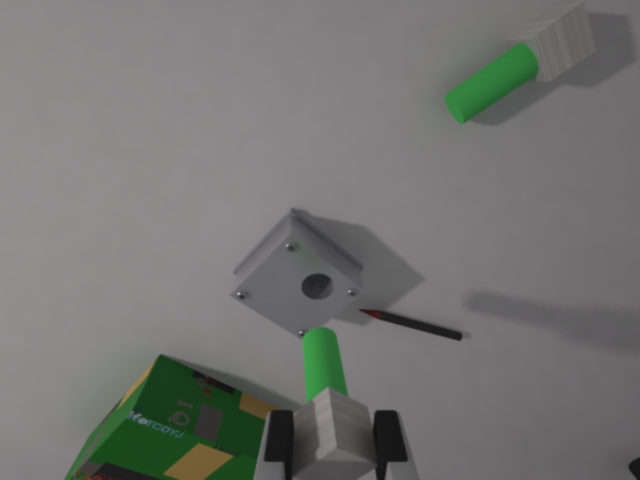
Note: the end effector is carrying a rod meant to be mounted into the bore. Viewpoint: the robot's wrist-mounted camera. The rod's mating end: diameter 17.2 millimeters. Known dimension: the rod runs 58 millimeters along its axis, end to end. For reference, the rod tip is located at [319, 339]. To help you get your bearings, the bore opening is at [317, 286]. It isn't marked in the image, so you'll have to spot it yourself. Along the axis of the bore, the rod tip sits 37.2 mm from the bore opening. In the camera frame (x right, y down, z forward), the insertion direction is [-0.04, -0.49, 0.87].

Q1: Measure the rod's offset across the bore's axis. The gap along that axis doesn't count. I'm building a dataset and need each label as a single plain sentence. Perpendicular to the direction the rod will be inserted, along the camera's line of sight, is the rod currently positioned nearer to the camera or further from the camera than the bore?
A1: It is positioned further from the camera.
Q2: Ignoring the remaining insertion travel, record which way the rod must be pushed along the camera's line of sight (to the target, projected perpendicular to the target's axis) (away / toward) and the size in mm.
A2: Toward, 3.8 mm
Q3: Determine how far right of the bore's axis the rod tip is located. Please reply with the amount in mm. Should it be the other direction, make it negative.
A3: -0.4
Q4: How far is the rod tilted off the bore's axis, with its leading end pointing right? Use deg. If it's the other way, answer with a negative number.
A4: -4
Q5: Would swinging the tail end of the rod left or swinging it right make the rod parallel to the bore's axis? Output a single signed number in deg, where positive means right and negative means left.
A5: -4
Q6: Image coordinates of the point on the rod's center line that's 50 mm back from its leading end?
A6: [333, 446]
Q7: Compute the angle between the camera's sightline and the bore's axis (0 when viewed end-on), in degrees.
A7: 38 degrees
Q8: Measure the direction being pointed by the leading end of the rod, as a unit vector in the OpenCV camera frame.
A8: [-0.10, -0.49, 0.87]
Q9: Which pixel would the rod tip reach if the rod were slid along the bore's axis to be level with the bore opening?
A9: [317, 292]
